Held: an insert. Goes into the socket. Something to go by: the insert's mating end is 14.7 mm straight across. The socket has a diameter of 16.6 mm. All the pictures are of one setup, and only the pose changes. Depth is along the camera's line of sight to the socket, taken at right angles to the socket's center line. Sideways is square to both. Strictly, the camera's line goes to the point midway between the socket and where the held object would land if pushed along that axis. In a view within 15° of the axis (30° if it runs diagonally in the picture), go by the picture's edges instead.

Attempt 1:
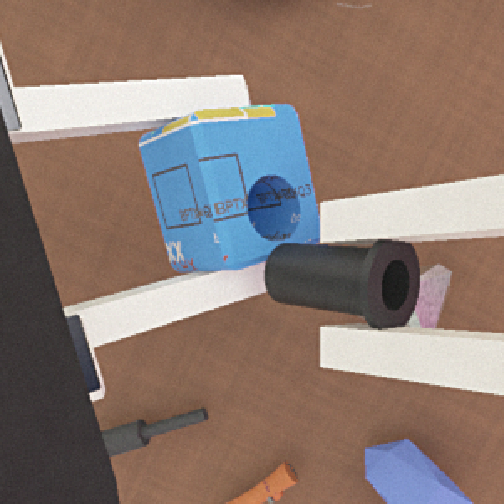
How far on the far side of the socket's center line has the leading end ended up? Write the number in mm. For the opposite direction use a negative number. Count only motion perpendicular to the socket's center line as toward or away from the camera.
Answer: -2.8
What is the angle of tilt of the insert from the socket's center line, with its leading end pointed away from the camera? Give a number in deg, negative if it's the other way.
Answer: -6
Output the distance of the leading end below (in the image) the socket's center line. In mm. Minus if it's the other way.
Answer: 15.8
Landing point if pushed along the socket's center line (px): [272, 273]

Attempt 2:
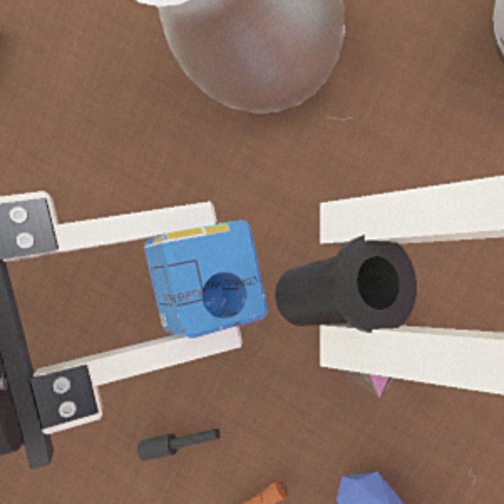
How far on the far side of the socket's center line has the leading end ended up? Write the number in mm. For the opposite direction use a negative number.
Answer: -5.0
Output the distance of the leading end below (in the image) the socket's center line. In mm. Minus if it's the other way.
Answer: -0.2
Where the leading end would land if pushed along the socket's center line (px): [211, 294]

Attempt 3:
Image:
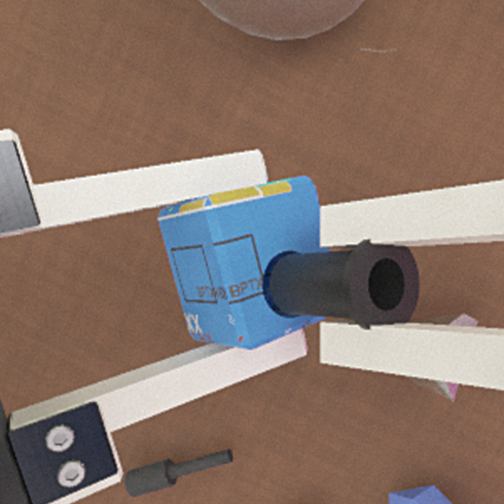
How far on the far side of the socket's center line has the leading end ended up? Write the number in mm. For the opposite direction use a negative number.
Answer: 0.0
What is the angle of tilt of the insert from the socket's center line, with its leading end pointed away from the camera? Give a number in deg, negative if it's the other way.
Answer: 0
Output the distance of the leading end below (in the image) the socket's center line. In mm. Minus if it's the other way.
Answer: 0.0
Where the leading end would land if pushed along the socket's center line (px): [290, 284]

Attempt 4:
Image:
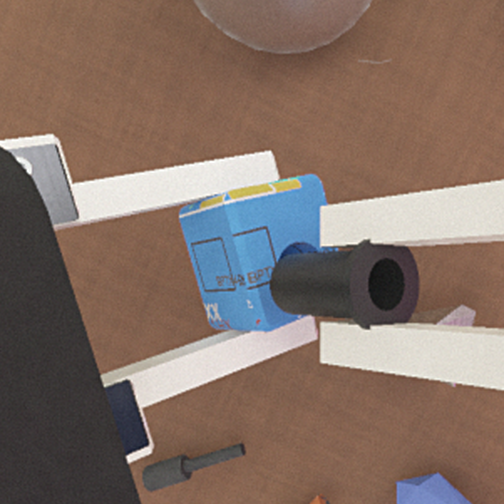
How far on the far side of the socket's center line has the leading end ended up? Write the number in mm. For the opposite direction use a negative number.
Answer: -9.5
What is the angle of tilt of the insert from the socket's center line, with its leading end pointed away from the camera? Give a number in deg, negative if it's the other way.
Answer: 0
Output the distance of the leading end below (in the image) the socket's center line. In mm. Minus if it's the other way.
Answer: 2.9
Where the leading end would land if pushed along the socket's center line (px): [273, 285]

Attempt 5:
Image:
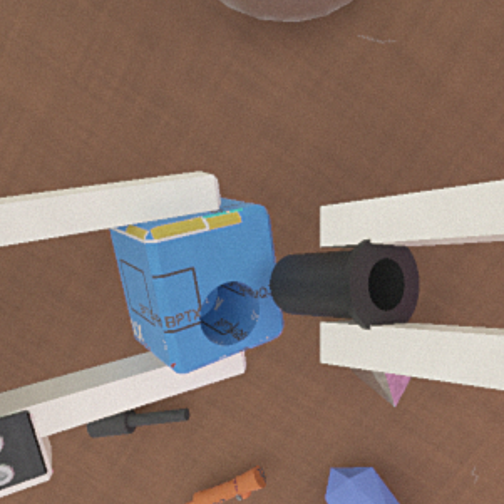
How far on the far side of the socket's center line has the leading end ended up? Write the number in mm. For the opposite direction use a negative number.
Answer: 5.5
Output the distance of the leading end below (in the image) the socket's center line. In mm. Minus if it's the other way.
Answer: -12.9
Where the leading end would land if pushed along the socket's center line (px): [268, 274]

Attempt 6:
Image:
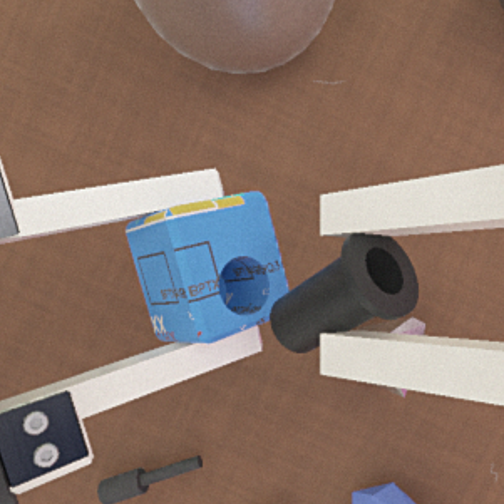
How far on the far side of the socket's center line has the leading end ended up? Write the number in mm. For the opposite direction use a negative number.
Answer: -2.1
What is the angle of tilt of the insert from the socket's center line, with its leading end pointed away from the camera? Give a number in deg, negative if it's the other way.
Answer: -1
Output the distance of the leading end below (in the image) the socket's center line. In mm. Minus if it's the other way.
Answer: 10.4
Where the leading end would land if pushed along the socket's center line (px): [240, 324]

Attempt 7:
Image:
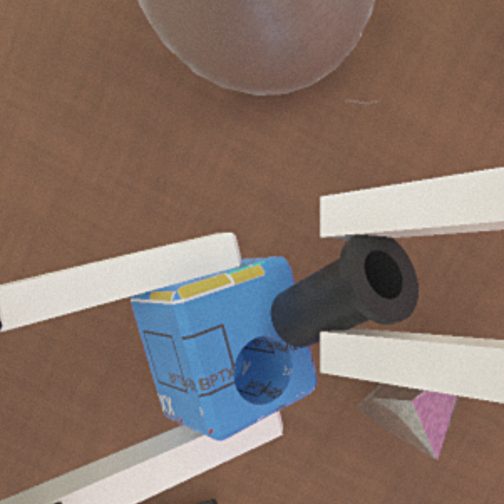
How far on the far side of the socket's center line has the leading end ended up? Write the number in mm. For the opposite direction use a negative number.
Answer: 3.2
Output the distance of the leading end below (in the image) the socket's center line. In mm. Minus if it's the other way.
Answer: -13.4
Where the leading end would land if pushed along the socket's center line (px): [284, 317]
